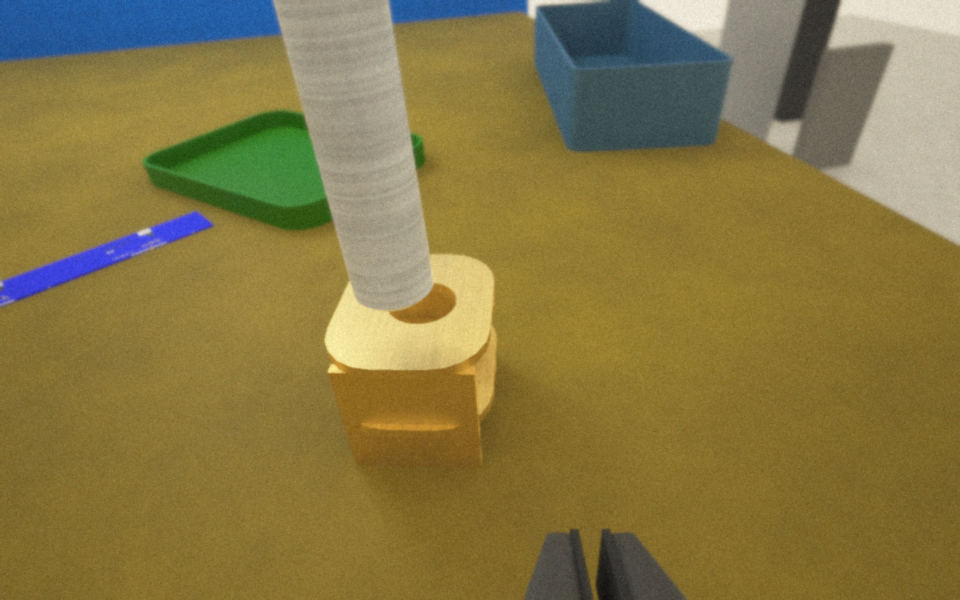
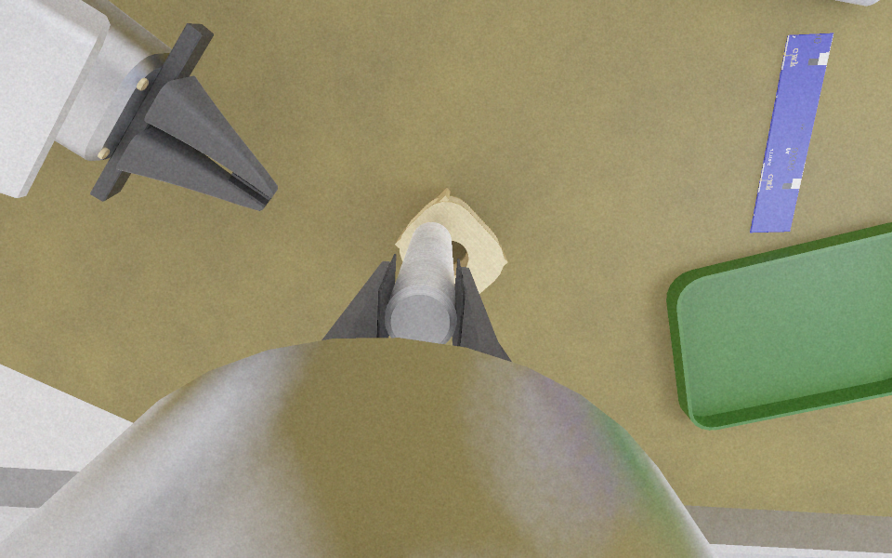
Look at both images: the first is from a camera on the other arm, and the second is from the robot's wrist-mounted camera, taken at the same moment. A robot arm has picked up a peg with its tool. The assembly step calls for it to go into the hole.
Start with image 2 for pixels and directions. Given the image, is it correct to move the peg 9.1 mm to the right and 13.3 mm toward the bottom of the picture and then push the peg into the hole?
Yes. It's already straight, so go ahead.
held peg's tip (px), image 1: (395, 292)
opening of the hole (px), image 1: (422, 302)
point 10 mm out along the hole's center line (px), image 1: (418, 273)
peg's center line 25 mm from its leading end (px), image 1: (375, 201)
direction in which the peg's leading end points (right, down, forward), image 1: [0.08, 0.80, 0.59]
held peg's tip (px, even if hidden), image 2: (431, 241)
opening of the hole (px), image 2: (450, 258)
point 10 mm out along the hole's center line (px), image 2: (449, 263)
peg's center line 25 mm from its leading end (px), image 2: (429, 253)
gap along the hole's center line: 15.2 mm
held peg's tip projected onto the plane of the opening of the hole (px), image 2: (433, 234)
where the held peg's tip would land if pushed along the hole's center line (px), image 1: (403, 337)
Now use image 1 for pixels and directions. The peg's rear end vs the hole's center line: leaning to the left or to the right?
left
